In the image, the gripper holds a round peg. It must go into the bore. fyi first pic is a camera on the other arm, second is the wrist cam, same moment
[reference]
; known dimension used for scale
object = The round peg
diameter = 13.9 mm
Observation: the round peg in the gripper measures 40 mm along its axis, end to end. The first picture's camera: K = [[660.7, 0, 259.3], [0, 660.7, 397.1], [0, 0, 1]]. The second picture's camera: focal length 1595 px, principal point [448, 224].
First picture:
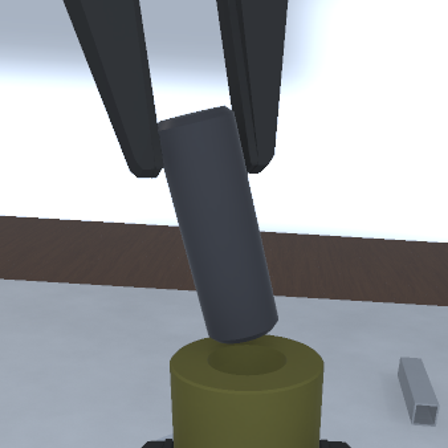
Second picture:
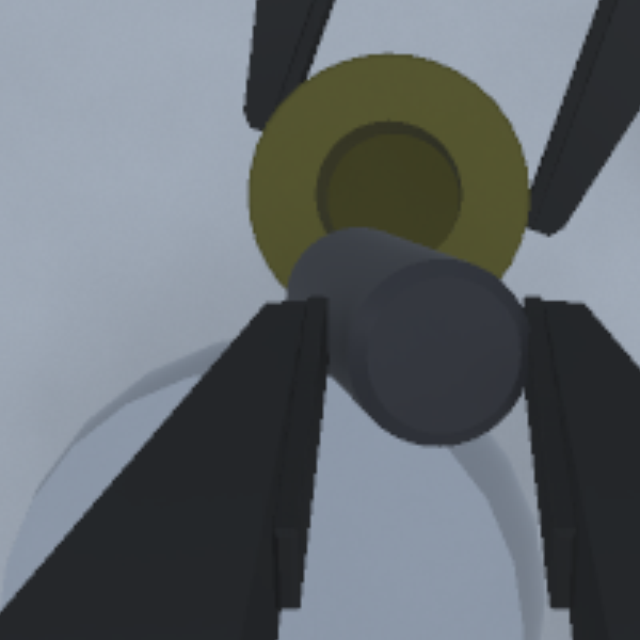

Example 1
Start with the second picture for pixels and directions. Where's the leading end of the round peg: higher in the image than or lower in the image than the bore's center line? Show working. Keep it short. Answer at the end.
Tip at [355, 298], bore at [388, 194]
Gap along the axis ≈ 1.4 mm
Pushed straight in, it lands at [356, 297]
Its miss has a component of 103.7 px toward the bottom of the picture
Scale that way ≈ 10.24 px/mm
Offset = 103.7 / 10.24 = 10.1 mm
Answer: lower

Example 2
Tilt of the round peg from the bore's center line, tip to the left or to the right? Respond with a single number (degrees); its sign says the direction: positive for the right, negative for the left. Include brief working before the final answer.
Tip at [355, 298]
30 mm back along its center line: [418, 338]
If it were straight, that would be at [335, 309]
The difference has a component of 81.8 px to the right
At about 12.79 px/mm, that's 81.8 / 12.79 = 6.4 mm
Its rear end leans asin(6.4 / 30) = 12° that way, so its tip points to the left
Answer: -12
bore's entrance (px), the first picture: [247, 359]
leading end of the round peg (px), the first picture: [244, 331]
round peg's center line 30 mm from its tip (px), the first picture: [206, 172]
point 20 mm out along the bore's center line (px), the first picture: [247, 248]
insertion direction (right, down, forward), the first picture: [-0.01, 0.90, 0.43]
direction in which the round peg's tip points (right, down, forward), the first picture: [0.21, 0.88, 0.43]
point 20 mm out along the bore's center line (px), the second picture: [381, 185]
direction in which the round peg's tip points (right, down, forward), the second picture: [-0.22, -0.06, 0.97]
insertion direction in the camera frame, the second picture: [-0.01, 0.02, 1.00]
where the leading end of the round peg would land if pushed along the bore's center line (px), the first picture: [244, 338]
